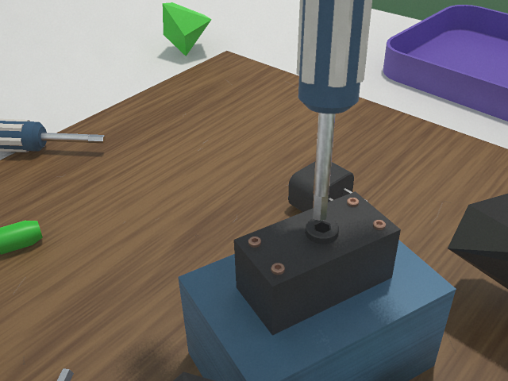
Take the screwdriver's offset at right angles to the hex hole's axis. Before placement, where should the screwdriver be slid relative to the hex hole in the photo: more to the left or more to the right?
It should be slid more to the right.
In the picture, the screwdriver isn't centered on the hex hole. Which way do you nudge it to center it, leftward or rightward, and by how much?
Rightward, 1.3 mm
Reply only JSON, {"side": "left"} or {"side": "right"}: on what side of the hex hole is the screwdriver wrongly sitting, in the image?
{"side": "left"}
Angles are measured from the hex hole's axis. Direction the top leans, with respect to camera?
Away from the camera.
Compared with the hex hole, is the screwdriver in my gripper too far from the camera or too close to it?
It's too far from the camera.
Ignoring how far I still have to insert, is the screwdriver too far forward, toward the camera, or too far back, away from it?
It's too far back.
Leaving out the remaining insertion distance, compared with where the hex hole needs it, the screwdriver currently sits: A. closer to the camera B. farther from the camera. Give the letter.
B
